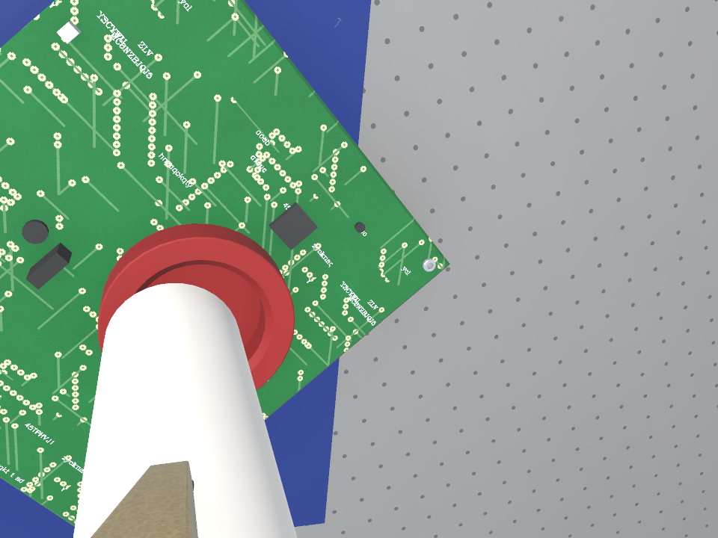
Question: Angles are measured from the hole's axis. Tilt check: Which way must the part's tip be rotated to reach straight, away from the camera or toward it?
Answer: The tip must be rotated 2° toward the camera.
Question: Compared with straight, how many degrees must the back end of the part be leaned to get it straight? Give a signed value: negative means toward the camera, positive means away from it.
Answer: +2°
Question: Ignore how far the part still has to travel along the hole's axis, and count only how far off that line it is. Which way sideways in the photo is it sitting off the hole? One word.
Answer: left
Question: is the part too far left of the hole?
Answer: yes
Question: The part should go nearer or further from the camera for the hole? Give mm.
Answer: Nearer, 3 mm.
